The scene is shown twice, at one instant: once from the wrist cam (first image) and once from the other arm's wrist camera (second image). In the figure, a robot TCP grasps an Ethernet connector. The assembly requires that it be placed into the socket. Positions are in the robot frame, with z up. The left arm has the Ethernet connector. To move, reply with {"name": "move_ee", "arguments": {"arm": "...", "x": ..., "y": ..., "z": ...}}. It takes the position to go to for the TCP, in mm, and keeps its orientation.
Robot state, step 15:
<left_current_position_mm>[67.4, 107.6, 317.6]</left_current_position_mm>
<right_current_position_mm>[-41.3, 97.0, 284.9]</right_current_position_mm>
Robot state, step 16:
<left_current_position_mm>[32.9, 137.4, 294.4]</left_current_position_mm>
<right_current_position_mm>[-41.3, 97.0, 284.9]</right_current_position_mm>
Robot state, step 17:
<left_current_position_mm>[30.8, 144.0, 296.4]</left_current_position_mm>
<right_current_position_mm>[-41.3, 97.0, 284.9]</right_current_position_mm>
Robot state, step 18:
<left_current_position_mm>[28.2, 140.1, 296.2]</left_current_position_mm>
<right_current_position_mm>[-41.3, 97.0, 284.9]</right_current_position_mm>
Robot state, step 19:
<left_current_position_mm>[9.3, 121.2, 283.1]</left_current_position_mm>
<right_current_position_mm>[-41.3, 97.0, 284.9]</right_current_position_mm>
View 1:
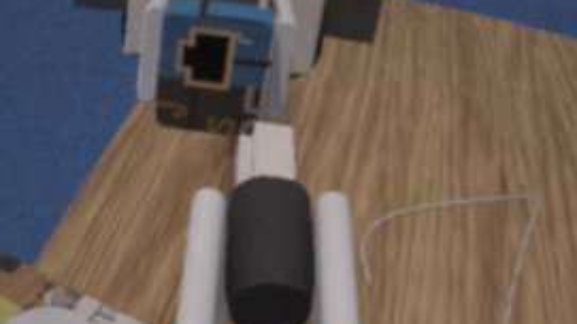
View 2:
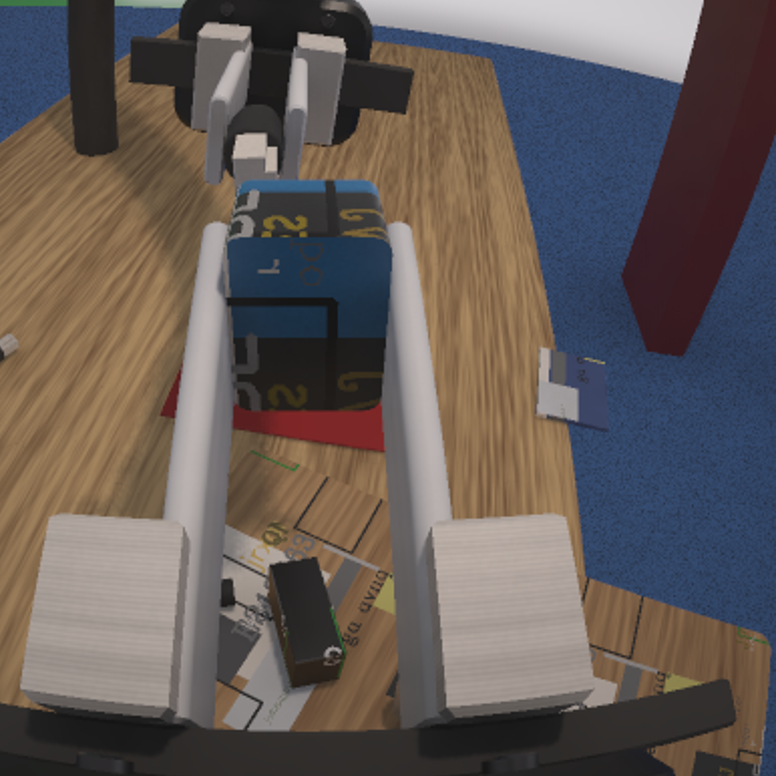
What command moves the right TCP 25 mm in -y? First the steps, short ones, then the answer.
Now at [-41.3, 97.0, 284.9]
Move by [0.0, -25.0, 0.0]
x: -41.3 + 0.0 = -41.3
y: 97.0 - 25.0 = 72.0
z: 284.9 + 0.0 = 284.9
Final answer: {"name": "move_ee", "arguments": {"arm": "right", "x": -41.3, "y": 72.0, "z": 284.9}}
